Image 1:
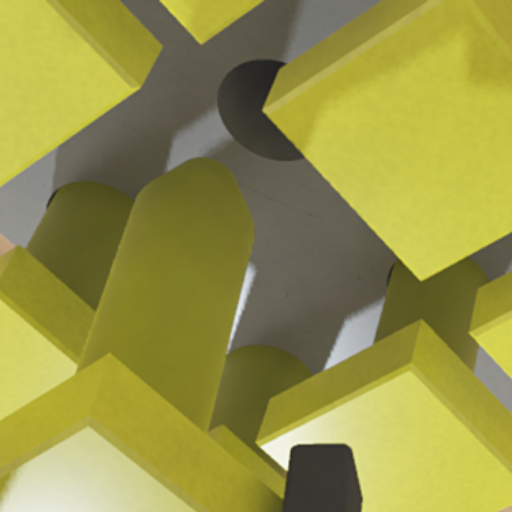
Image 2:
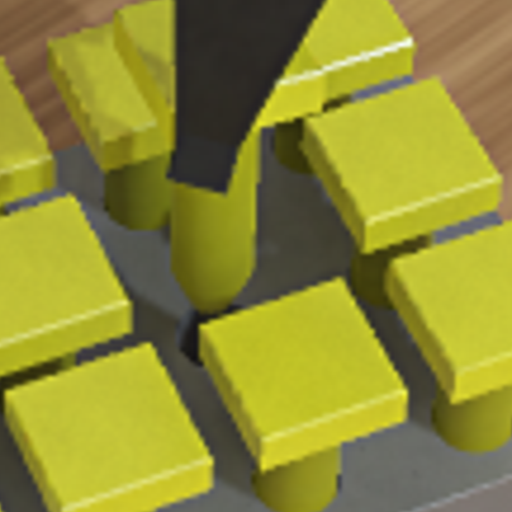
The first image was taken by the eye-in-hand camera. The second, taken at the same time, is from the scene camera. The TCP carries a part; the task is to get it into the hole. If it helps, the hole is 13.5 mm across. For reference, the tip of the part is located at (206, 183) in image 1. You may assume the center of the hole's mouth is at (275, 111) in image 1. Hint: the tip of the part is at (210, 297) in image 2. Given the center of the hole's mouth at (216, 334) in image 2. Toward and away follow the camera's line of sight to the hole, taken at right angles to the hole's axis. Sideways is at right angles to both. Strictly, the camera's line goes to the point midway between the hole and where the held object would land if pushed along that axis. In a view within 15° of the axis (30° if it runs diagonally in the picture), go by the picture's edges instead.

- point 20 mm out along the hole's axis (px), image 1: (233, 212)
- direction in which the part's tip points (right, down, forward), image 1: [0.00, -0.72, 0.70]
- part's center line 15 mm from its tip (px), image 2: (212, 231)
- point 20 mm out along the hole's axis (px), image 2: (218, 258)
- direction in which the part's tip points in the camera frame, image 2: [-0.01, 0.67, 0.75]
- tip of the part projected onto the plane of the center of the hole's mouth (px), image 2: (209, 355)
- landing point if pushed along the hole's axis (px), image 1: (239, 108)
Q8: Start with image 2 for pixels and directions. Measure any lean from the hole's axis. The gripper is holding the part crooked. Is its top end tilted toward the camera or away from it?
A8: away
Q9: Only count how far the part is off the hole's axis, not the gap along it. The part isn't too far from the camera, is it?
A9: No, it isn't.
